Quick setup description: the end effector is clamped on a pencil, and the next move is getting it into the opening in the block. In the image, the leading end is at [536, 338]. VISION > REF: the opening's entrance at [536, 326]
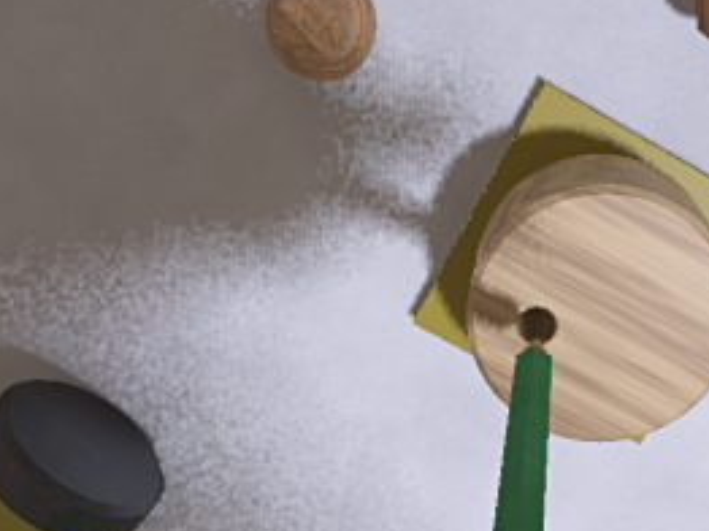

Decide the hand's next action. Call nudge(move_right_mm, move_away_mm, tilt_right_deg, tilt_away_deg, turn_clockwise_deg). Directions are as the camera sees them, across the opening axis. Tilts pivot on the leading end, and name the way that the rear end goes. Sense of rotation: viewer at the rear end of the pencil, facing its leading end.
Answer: nudge(0.0, 0.0, 1, -1, 0)
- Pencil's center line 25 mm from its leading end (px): [531, 388]
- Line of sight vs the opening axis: 19 deg
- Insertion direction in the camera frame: [0.07, -0.39, 0.92]
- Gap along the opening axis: 7 mm
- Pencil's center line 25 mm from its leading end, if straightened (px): [534, 386]
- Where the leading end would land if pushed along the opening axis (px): [536, 326]
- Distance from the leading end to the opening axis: 0 mm
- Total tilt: 2 deg
